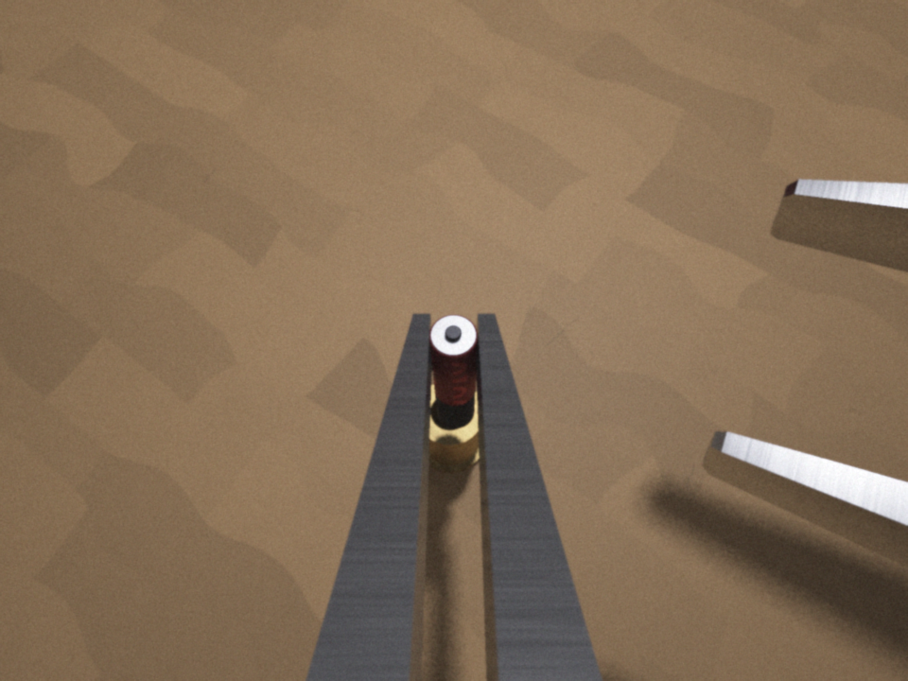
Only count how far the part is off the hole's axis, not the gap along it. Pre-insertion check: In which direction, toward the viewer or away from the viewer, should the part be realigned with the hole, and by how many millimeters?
Away from the viewer, 5.1 mm
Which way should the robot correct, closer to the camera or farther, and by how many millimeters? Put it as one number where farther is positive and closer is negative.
+5.1 mm
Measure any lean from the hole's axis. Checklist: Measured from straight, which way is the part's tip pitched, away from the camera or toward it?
The tip is pitched 4° toward the camera.
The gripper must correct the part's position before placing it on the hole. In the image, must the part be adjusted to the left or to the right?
To the left
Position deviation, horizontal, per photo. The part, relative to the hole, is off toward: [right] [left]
Right
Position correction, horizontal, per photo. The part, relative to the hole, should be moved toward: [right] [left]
Left
